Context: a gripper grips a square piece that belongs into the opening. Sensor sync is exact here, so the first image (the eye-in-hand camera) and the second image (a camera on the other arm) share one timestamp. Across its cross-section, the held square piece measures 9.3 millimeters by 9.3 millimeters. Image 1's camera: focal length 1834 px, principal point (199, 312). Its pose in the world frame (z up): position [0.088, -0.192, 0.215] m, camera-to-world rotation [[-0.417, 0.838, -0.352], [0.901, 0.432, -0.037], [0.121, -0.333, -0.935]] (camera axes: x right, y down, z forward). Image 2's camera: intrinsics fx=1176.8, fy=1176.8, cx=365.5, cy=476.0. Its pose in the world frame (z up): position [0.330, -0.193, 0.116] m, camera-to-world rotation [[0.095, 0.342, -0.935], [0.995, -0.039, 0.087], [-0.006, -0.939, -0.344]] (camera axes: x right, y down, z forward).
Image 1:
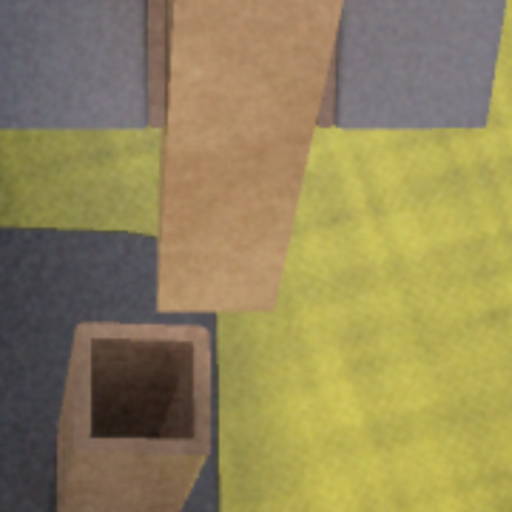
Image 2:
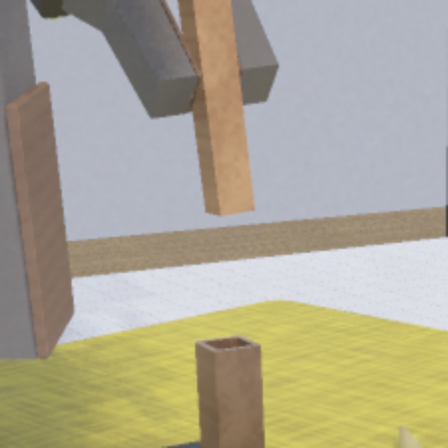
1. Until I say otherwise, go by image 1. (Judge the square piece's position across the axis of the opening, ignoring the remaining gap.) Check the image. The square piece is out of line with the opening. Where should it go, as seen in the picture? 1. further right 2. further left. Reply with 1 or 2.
2
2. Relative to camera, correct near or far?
Near
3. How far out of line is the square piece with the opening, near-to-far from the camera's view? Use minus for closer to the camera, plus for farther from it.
+2 mm
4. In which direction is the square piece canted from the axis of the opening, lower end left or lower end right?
right
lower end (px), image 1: (215, 257)
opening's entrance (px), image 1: (142, 388)
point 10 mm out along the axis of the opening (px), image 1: (152, 356)
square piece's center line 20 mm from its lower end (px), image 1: (228, 151)
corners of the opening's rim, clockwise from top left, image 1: (91, 338), (193, 341), (194, 439), (90, 437)
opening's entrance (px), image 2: (227, 343)
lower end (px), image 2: (230, 211)
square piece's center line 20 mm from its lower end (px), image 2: (219, 128)
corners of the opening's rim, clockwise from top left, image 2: (201, 341), (237, 337), (254, 344), (217, 349)
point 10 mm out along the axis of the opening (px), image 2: (225, 304)
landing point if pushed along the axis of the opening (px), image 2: (236, 341)
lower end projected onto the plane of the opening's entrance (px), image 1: (171, 378)
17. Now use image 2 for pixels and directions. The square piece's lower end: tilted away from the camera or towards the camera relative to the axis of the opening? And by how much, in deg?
1 deg away
